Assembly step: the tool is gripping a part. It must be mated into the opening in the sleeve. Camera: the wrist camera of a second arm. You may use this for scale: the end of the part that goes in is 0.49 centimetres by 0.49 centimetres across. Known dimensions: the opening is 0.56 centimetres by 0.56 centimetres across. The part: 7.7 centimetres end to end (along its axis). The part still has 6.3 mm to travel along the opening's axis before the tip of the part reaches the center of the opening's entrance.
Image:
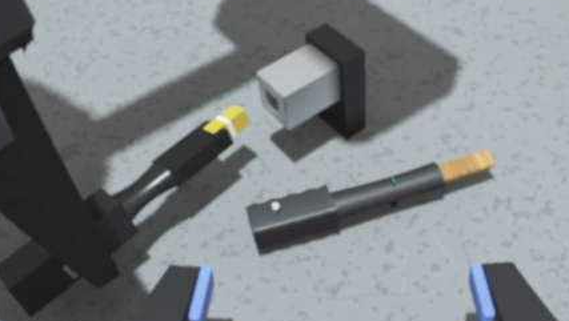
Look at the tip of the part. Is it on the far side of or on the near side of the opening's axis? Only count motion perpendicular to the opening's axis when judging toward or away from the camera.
Far side
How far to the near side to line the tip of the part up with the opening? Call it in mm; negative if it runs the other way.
7.6
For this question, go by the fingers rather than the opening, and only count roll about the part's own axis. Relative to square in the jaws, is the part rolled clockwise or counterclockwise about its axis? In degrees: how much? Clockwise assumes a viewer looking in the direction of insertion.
Hard to tell from this view: probably between 20.0 degrees clockwise and 15.0 degrees counterclockwise. A closer look or another angle would help.
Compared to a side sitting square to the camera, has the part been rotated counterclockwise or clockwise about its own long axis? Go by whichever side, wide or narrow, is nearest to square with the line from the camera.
Clockwise
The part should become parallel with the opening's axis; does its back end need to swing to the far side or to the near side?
Far side
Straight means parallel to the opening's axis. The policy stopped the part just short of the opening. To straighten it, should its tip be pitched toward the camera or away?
Its tip should be pitched toward the camera.
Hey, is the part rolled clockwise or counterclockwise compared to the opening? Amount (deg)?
Hard to tell from this view: somewhere between 5.0 degrees clockwise and 30.0 degrees counterclockwise. I'd look again from closer, or from another side.
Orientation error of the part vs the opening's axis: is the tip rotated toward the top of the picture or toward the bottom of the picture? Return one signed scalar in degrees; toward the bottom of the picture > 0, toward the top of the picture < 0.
-7.6
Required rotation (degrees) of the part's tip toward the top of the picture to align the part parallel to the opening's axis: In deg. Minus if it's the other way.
-7.6
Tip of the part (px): x=242, y=114
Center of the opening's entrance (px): x=271, y=101
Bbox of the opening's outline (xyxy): [264, 88, 279, 115]
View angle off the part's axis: 66.4 degrees
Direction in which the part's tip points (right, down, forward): [0.64, -0.49, 0.59]
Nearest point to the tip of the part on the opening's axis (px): x=252, y=113
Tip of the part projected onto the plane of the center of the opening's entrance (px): x=261, y=103
